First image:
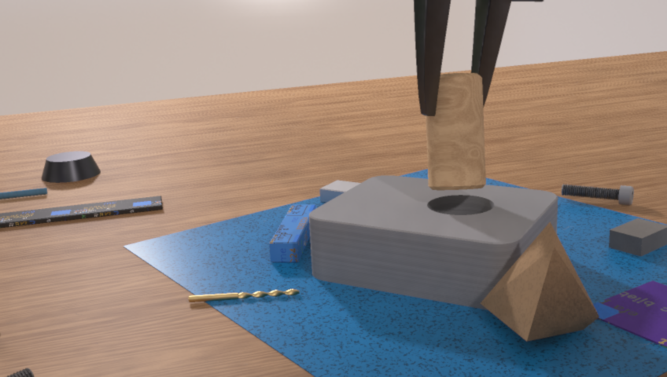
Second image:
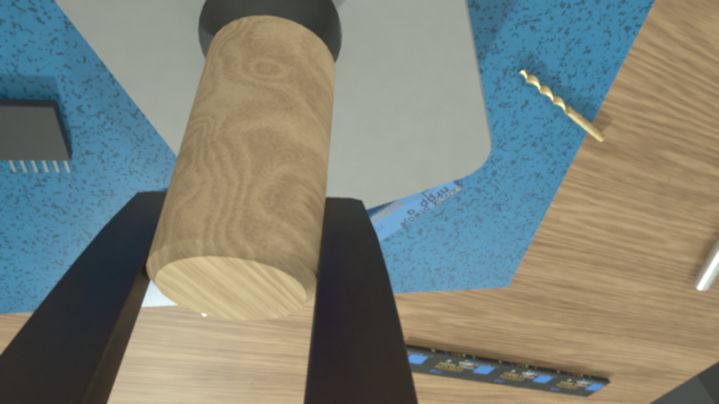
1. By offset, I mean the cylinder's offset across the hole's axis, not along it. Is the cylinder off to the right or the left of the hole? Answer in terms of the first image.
It's off to the left.
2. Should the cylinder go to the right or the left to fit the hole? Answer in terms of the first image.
It should go to the right.
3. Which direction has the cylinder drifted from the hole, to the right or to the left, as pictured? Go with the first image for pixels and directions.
It has drifted to the left.
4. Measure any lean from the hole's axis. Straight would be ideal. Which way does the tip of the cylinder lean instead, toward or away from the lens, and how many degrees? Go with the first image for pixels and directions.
Toward the lens, 14°
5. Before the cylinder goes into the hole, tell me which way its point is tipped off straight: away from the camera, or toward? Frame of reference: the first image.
Toward
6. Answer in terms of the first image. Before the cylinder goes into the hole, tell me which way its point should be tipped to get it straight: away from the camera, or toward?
Away
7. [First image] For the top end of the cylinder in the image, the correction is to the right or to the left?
right
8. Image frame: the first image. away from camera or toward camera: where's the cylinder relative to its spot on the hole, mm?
away from camera, 1 mm
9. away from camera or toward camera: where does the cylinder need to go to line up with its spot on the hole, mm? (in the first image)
toward camera, 1 mm
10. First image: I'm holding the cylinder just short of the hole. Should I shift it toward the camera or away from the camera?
I should shift it toward the camera.
